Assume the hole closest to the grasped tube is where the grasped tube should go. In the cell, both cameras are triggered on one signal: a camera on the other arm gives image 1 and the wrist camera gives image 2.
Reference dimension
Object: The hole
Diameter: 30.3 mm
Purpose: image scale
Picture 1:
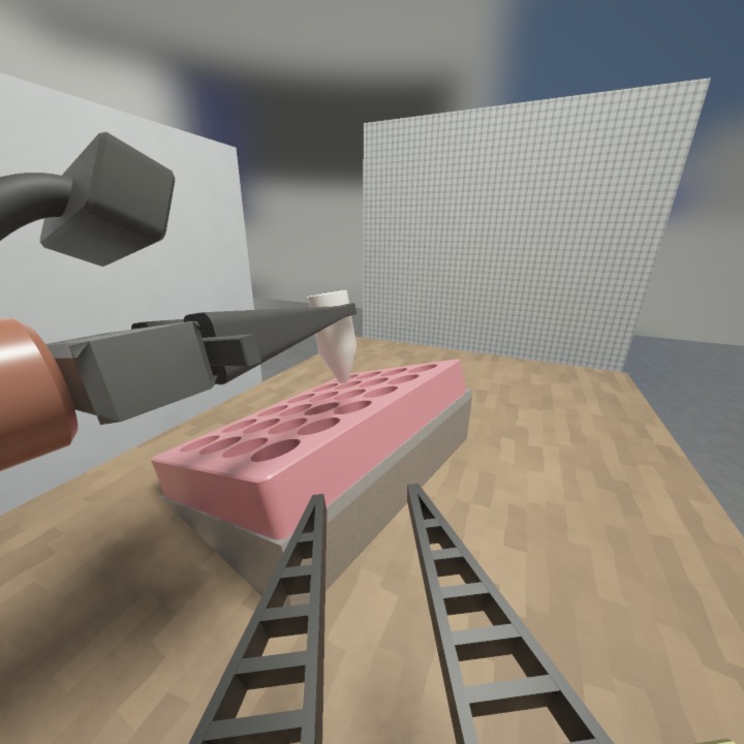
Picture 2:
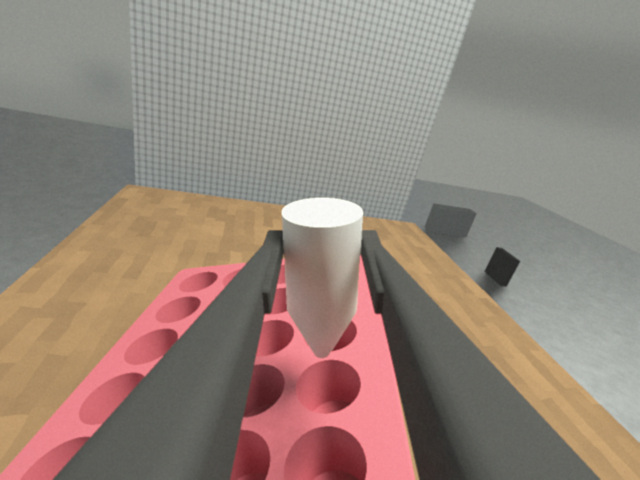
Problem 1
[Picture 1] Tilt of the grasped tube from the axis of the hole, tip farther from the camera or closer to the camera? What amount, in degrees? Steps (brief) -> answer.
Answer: If it were straight, the grasped tube would be seen about 81° from end-on
It's seen about 74° from end-on
Its back end leans 81 - 74 = 7° closer to the camera, so its tip points farther from the camera
So: 7 degrees farther
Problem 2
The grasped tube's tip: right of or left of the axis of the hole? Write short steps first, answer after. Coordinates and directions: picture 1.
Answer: Tip at (344, 381), hole at (352, 407)
Gap along the axis ≈ 20.8 mm
Pushed straight in, it lands at (351, 407)
Its miss has a component of 1.4 px left
Scale that way ≈ 1.32 px/mm
Offset = 1.4 / 1.32 = 1.1 mm
So: Left
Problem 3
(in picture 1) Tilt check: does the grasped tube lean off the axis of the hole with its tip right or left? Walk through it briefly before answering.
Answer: Tip at (344, 381)
50 mm back along its center line: (331, 315)
If it were straight, that would be at (325, 316)
The difference has a component of 5.8 px right
At about 1.4 px/mm, that's 5.8 / 1.4 = 4.1 mm
Its back end leans asin(4.1 / 50) = 5° that way, so its tip points left
So: Left
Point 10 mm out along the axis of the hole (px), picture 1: (349, 394)
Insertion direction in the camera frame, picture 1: [0.26, 0.95, 0.15]
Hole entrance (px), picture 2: (328, 384)
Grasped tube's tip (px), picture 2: (321, 352)
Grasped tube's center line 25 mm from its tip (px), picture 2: (321, 305)
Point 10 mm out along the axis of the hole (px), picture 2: (325, 368)
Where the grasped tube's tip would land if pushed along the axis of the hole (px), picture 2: (328, 386)
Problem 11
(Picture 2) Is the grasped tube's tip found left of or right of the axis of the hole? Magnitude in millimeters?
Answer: 0.3 mm left
